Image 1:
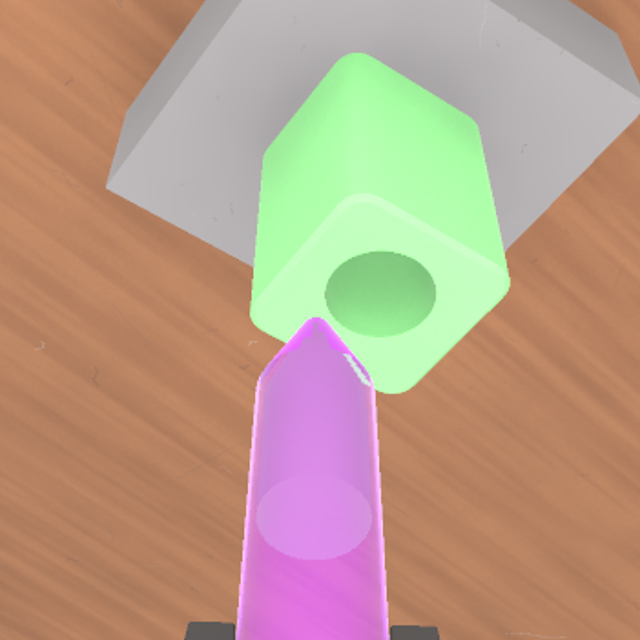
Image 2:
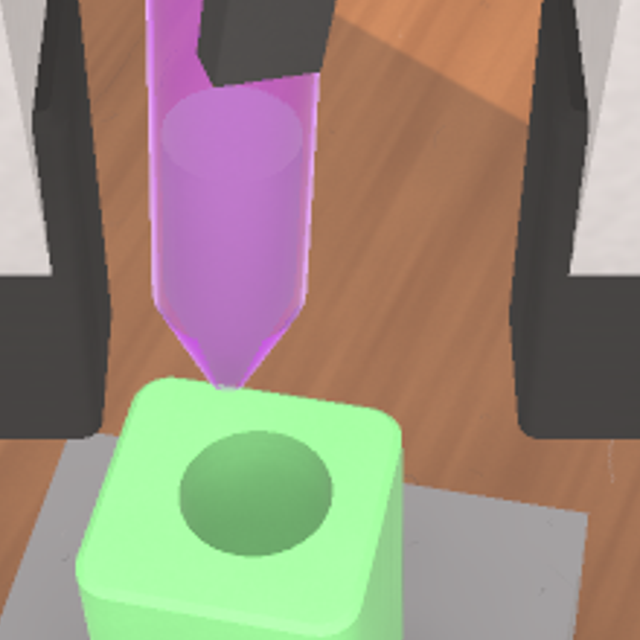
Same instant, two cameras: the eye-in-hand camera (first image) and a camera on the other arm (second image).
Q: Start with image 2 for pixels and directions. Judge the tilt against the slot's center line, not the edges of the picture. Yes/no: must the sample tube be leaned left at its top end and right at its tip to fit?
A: yes
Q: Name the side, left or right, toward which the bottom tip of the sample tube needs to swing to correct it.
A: right
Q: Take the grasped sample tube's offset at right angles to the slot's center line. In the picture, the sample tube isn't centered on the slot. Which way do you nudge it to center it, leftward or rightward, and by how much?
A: Rightward, 1.9 mm
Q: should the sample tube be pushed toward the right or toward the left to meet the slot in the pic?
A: toward the right
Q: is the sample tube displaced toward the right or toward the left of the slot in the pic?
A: toward the left
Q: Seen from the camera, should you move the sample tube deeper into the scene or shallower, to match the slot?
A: Shallower
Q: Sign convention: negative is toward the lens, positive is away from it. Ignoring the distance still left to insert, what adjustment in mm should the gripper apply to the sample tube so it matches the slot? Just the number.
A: -10.0
